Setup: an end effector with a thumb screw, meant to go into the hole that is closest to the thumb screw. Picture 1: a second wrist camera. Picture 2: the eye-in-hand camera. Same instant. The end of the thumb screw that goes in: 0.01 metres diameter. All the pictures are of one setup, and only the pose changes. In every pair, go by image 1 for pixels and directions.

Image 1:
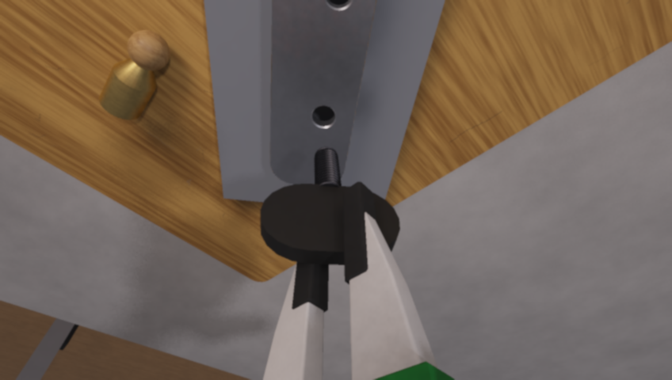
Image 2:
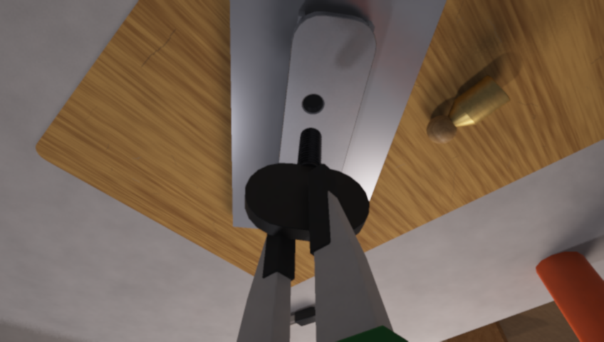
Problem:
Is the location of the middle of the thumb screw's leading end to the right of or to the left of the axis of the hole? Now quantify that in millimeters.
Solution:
right, 1.9 mm

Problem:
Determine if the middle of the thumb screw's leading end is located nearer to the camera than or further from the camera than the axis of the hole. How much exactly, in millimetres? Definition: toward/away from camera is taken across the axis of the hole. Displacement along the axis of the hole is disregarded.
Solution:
further, 0.9 mm

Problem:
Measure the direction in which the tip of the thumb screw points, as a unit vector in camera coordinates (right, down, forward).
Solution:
[-0.06, -0.61, 0.79]

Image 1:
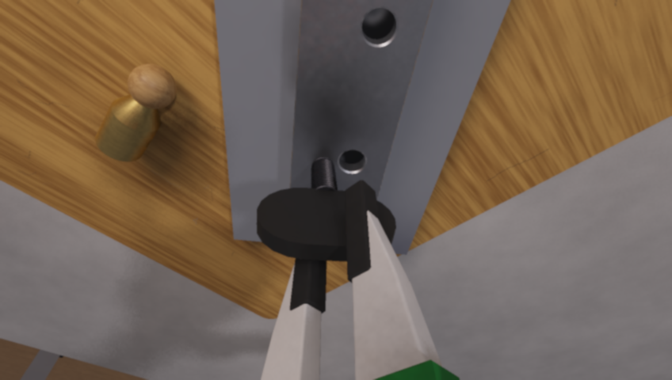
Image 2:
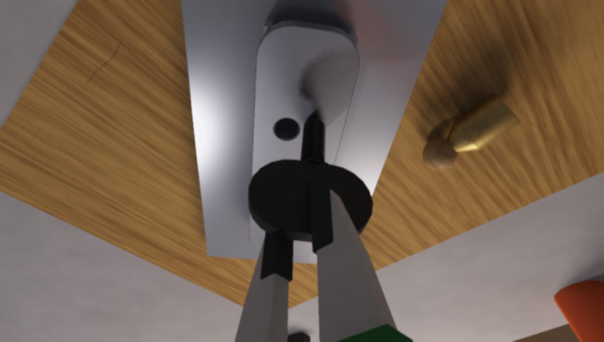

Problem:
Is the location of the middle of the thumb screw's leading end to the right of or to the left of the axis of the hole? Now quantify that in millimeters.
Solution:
left, 12.3 mm

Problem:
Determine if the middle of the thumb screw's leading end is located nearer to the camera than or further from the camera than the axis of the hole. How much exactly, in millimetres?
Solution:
further, 2.0 mm

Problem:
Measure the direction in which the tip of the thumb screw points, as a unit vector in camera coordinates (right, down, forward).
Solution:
[-0.06, -0.51, 0.86]

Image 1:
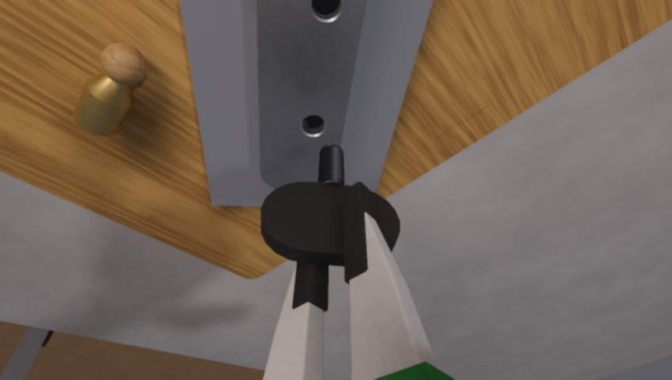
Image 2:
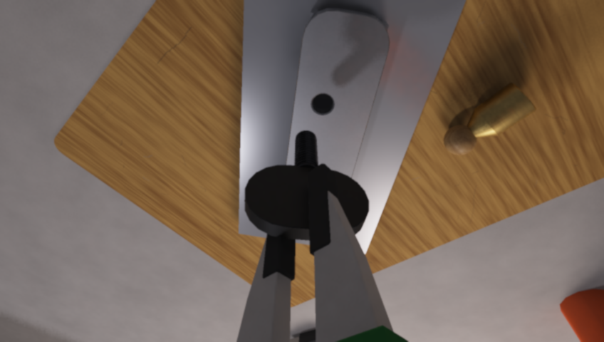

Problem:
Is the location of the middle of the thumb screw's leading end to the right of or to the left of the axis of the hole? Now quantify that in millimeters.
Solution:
right, 6.7 mm

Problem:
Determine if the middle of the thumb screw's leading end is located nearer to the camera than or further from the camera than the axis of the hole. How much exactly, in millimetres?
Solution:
nearer, 4.6 mm

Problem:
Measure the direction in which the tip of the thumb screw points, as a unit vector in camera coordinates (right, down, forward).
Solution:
[0.00, -0.64, 0.77]
